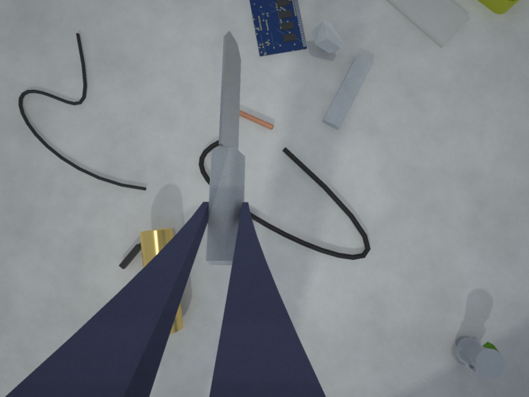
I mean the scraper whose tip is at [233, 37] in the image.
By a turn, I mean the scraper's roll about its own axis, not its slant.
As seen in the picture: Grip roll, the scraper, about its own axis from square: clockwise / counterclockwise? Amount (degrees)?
counterclockwise, 20 degrees
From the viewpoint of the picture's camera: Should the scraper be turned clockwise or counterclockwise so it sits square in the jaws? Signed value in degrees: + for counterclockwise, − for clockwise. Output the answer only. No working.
-20
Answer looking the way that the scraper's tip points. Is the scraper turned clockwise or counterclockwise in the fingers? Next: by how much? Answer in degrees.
counterclockwise, 20 degrees
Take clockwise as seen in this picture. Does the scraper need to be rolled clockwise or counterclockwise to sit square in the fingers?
clockwise
